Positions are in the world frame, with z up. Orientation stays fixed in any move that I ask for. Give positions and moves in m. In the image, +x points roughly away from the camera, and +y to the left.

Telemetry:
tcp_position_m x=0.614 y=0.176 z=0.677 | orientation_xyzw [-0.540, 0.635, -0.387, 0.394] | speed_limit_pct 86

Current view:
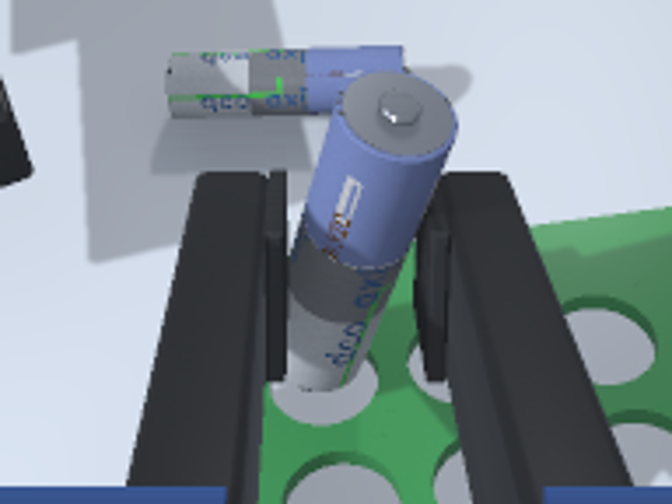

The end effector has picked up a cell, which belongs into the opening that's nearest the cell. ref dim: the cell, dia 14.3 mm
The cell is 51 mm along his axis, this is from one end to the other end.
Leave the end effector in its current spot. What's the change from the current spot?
x=0.000 y=0.000 z=0.000
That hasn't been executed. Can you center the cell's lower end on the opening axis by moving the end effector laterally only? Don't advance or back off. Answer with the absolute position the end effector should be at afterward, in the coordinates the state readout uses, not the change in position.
x=0.613 y=0.175 z=0.677
